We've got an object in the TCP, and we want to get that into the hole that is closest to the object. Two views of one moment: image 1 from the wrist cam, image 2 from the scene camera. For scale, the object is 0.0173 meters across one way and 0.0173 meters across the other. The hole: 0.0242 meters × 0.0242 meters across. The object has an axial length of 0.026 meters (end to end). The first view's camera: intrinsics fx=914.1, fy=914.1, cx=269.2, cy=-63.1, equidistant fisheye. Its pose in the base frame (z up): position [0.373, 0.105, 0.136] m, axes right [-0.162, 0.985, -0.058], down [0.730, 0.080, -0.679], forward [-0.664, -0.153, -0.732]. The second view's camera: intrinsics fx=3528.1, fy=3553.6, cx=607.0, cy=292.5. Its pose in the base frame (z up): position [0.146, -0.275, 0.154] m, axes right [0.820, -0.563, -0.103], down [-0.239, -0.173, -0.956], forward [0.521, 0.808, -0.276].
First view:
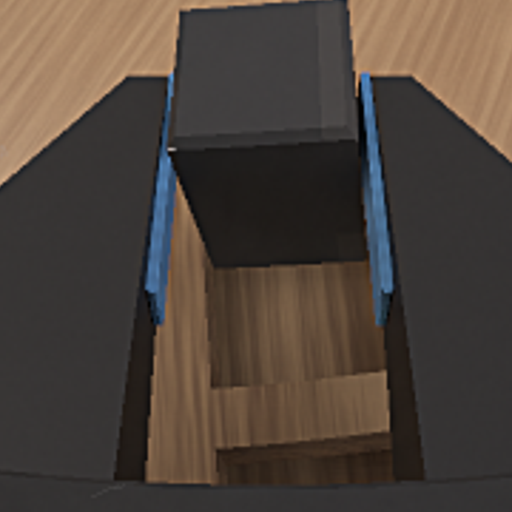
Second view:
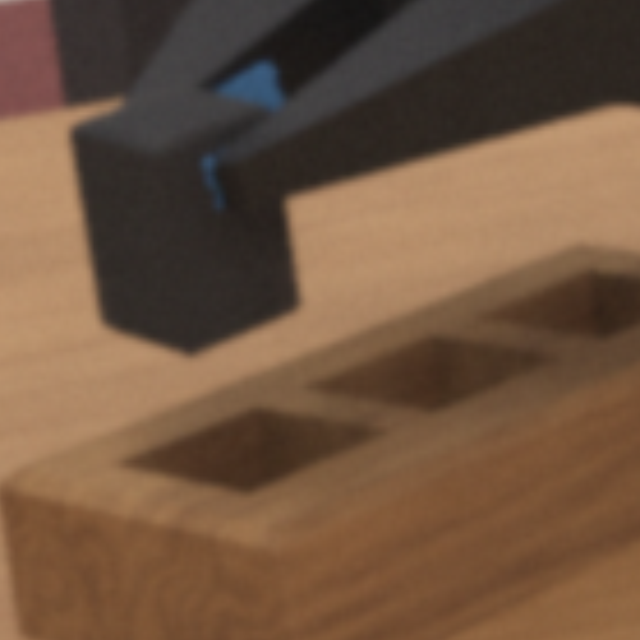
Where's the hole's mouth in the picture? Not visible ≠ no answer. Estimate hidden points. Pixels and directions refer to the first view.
[297, 293]

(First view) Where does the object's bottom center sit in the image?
[290, 203]

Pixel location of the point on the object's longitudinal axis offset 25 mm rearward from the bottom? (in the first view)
[262, 73]

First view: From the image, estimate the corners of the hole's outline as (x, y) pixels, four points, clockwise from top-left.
[201, 221], [376, 202], [403, 368], [211, 389]

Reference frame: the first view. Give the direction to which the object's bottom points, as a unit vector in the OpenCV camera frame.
[0.13, 0.72, 0.68]

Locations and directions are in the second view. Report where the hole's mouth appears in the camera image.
[252, 448]

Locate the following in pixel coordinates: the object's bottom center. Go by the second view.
[202, 322]

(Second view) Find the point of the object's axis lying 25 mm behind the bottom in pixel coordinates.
[171, 124]

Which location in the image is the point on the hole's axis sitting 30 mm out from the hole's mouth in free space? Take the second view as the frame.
[219, 210]

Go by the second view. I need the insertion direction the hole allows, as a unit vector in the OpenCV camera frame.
[0.10, 0.96, 0.28]

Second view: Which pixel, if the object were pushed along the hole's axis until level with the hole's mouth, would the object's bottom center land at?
[221, 460]

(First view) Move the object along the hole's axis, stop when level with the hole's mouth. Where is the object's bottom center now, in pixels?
[295, 260]

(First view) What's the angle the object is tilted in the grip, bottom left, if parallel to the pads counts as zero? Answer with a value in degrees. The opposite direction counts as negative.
-7

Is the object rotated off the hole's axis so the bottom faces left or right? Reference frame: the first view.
Right

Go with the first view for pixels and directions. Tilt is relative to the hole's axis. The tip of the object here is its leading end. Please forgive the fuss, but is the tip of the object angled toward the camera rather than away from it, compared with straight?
Yes

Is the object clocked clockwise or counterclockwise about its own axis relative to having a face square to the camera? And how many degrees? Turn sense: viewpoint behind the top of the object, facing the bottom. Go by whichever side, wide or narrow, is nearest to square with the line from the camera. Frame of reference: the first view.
Clockwise, 10°

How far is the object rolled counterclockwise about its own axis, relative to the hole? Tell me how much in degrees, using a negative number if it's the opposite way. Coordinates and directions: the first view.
-5

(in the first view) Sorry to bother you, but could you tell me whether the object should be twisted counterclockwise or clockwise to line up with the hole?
Counterclockwise

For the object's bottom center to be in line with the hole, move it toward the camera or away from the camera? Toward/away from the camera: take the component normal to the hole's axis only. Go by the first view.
Toward

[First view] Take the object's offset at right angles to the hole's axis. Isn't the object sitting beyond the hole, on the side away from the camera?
Yes
